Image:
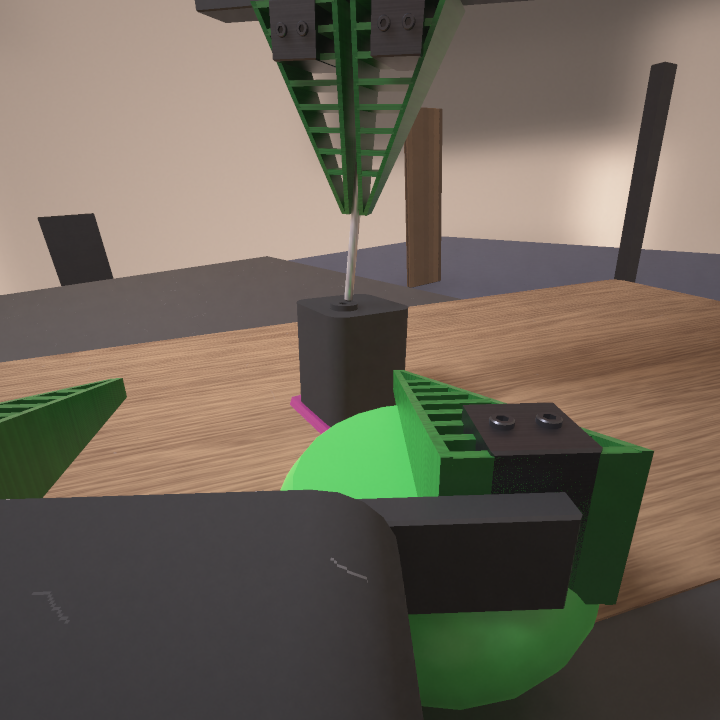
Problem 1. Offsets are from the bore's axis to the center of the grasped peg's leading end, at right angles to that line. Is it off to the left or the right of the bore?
right
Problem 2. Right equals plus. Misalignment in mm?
1.9 mm
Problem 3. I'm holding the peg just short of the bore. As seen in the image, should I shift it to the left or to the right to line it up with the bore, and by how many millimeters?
To the left, 1.9 mm
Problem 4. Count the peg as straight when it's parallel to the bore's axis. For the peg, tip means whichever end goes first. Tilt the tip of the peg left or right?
Right
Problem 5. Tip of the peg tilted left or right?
Left
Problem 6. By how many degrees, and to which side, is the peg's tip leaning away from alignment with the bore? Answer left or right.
5 degrees, left
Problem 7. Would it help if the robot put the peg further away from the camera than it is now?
No
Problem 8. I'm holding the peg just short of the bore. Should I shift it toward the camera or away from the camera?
I should shift it toward the camera.
